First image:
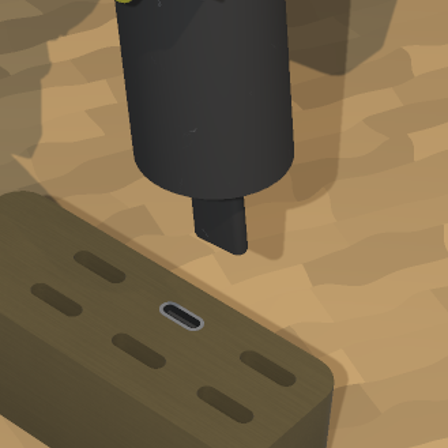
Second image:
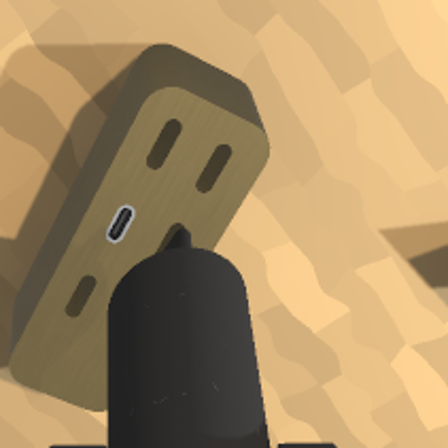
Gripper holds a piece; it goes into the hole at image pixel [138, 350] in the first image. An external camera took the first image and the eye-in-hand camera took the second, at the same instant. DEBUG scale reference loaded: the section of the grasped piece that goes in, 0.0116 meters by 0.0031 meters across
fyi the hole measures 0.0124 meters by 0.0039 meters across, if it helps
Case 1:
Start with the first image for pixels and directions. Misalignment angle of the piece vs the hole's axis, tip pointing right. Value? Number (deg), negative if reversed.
7
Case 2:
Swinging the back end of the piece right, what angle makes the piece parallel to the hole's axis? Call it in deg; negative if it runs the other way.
7
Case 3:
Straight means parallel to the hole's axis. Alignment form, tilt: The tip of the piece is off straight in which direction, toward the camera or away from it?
The tip is off straight by 3° toward the camera.
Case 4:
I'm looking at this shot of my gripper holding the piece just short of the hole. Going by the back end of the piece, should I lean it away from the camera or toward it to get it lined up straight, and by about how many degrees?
Toward the camera, 3°
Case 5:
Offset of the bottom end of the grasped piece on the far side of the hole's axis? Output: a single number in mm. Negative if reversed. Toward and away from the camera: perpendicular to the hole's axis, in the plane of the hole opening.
-1
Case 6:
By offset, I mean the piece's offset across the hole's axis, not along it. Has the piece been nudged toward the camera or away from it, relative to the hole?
Toward it
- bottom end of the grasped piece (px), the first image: [221, 241]
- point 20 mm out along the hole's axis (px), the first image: [140, 273]
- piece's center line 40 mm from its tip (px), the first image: [204, 54]
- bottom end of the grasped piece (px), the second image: [172, 249]
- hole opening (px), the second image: [168, 245]
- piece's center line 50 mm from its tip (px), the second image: [184, 416]
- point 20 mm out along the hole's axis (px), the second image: [174, 287]
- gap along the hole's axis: 30 mm
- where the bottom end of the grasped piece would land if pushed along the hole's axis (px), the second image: [162, 188]
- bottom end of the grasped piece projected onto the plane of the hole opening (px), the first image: [214, 358]
